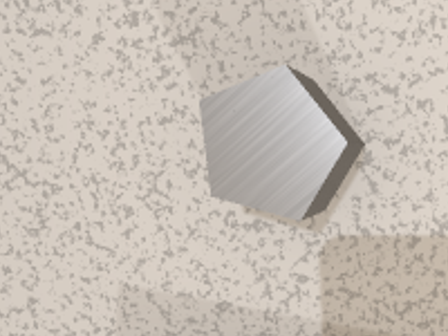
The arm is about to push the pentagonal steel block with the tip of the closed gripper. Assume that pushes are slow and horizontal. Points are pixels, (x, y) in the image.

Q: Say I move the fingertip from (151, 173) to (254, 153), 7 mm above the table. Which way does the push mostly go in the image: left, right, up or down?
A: right

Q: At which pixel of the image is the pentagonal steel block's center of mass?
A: (285, 146)

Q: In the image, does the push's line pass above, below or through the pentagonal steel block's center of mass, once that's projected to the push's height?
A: Through it

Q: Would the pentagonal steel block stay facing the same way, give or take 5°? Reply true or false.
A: true
